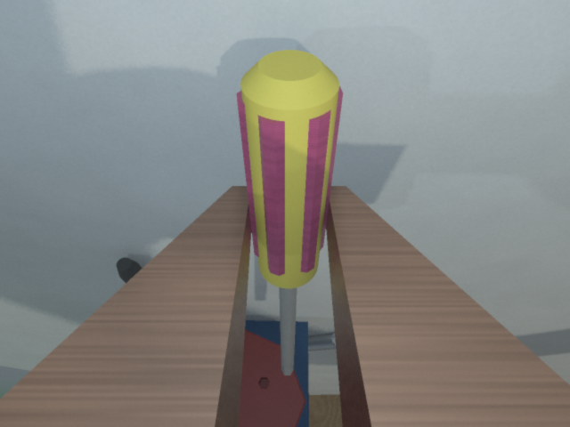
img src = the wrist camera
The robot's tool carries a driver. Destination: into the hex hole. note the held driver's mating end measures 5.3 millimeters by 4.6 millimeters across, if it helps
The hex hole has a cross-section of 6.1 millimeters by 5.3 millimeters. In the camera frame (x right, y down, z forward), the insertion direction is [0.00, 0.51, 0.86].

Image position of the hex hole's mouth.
[264, 382]
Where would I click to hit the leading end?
[287, 370]
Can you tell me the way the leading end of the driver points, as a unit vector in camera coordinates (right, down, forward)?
[0.00, 0.66, 0.75]
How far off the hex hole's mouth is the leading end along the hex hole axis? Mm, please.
Hard to tell from nearly end-on: probably 38 to 60 mm. A side view would help.
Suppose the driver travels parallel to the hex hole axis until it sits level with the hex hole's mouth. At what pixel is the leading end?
[286, 381]
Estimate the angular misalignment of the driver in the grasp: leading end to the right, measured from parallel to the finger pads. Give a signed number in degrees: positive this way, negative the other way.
0
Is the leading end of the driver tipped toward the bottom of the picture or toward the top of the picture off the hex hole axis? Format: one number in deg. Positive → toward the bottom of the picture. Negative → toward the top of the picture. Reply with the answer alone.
10
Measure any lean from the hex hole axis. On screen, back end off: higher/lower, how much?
Higher, 10°
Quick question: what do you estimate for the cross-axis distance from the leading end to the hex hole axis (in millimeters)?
12.3
